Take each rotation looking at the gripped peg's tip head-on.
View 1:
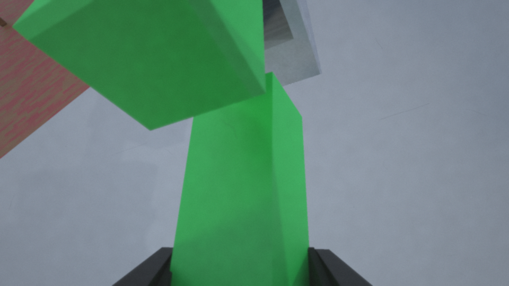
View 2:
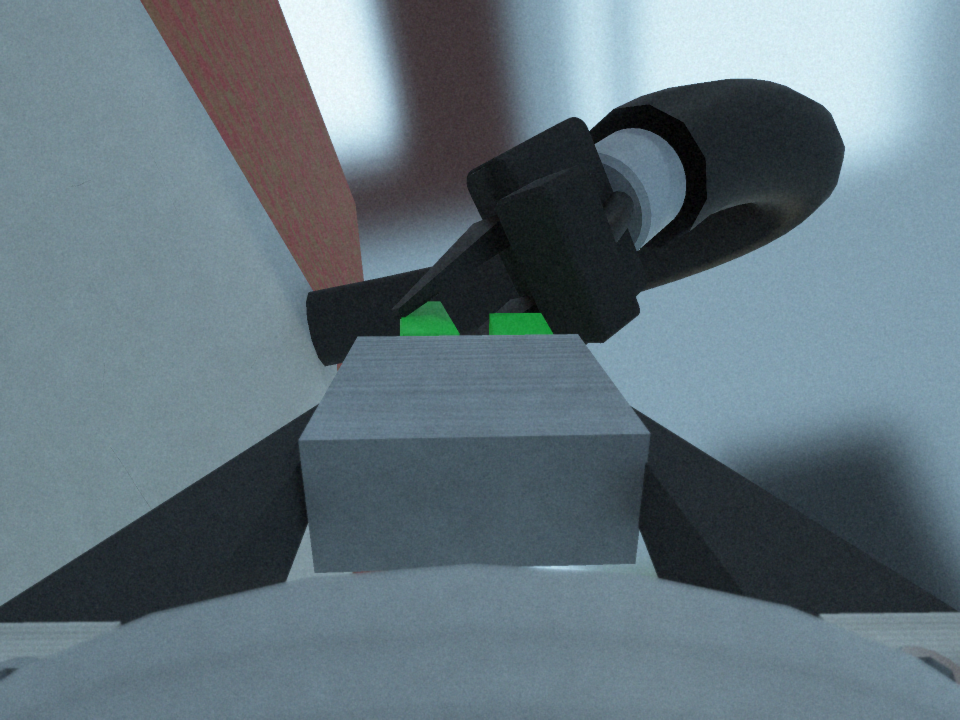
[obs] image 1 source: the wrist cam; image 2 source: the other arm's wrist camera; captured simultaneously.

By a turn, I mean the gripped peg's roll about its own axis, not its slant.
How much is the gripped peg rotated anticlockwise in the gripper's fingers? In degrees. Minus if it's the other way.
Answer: -29
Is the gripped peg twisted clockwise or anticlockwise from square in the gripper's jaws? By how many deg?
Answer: Clockwise, 29 degrees
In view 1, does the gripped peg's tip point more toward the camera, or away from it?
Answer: Away
